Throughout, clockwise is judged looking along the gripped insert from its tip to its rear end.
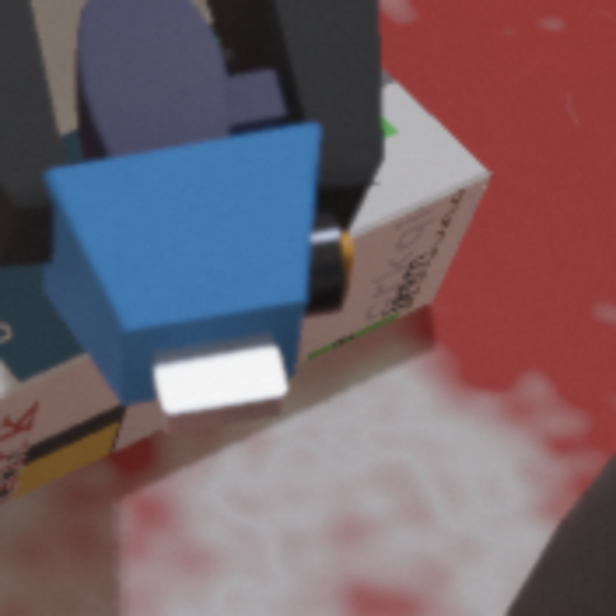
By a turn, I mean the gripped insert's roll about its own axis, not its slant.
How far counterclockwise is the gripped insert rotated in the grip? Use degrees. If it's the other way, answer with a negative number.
11

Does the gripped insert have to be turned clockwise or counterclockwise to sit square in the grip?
clockwise
